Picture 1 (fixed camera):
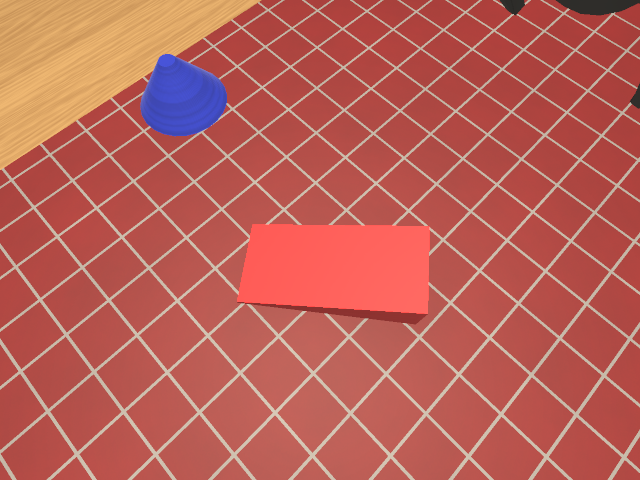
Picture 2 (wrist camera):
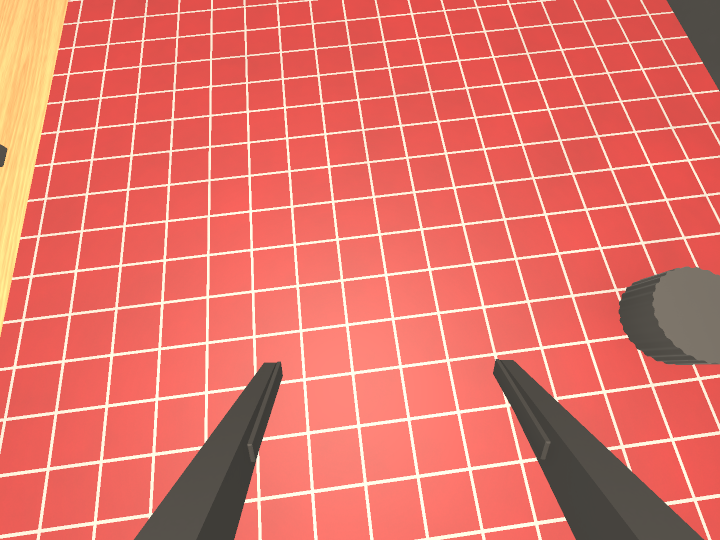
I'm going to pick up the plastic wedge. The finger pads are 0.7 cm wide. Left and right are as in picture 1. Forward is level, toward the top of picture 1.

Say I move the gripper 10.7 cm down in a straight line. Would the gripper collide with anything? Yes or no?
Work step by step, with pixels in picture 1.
Path of the gripper's tip: (574, 51) to (498, 156)
Height above the table: 9.3 cm to -1.5 cm
After 9.1 cm, a finger hits the table at (465, 113).
Answer: Yes
